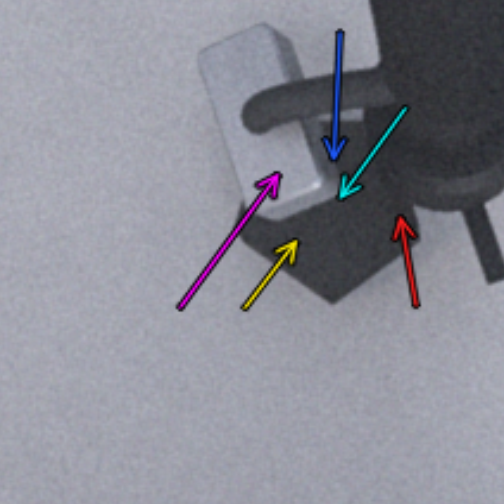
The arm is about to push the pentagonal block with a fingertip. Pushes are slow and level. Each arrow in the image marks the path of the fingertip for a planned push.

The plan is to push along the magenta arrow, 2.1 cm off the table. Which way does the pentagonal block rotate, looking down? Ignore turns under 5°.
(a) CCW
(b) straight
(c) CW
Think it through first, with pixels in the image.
The push goes from [180, 307] to [277, 175].
In the image, it goes mostly up.
The center of mass is at [329, 206].
The push's line passes left of the center of mass.
Pushing up, left of the center of mass, turns it clockwise.
Answer: c
